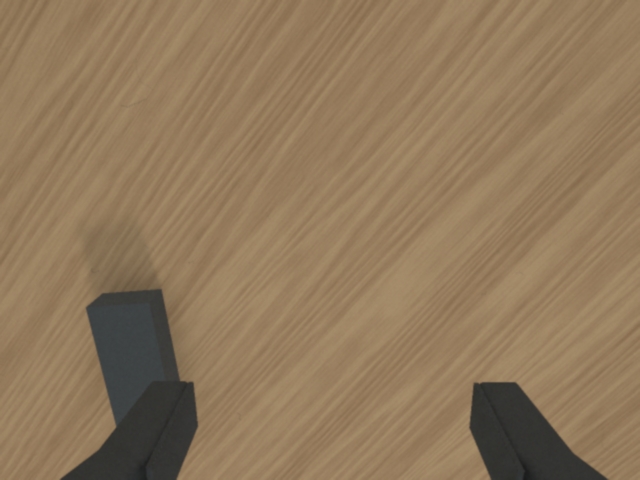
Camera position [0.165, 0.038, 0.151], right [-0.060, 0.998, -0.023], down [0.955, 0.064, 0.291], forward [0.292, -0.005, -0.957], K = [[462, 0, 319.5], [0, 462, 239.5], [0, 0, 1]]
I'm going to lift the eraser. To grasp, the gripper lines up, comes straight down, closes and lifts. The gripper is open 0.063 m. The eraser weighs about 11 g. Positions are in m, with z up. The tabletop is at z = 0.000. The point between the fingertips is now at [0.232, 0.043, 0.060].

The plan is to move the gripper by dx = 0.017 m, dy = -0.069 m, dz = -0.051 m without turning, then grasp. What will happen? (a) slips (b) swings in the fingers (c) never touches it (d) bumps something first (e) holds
e

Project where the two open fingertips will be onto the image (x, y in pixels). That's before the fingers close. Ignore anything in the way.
[40, 339] and [220, 340]

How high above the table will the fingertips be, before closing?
0.009 m

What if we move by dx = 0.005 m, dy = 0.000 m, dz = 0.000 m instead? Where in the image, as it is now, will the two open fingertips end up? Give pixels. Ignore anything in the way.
[196, 420] and [467, 422]

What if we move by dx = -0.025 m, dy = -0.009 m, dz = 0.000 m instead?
[151, 301] and [446, 300]

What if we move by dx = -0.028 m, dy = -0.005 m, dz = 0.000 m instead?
[168, 289] and [465, 288]
